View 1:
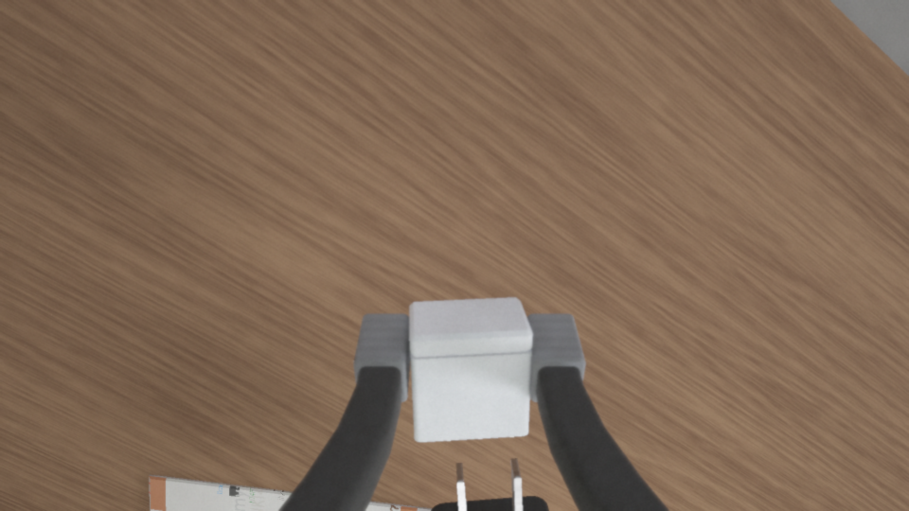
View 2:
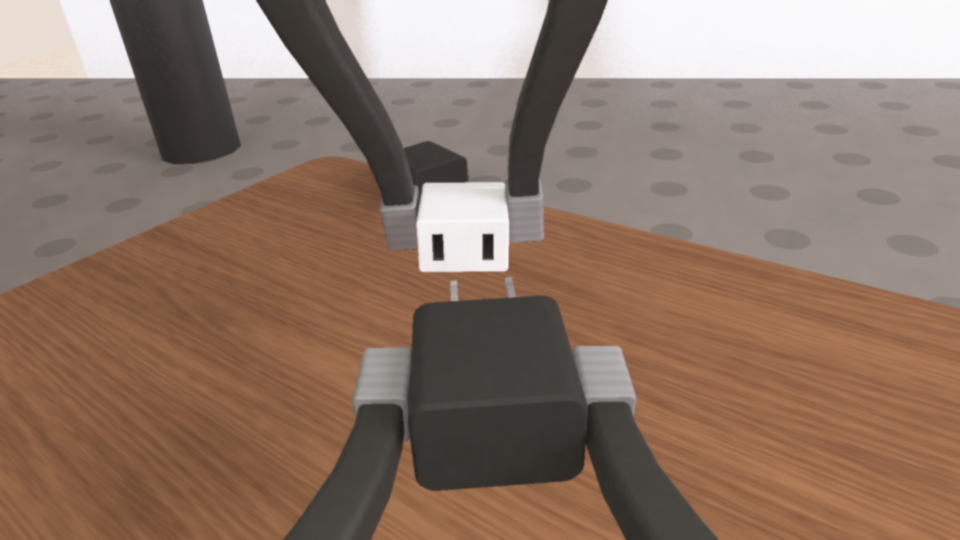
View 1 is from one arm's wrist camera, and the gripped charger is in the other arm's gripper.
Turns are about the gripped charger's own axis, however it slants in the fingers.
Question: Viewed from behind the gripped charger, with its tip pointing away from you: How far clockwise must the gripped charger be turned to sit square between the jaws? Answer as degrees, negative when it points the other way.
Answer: +2

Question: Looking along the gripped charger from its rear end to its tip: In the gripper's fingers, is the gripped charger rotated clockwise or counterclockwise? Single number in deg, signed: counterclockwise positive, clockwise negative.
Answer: +2
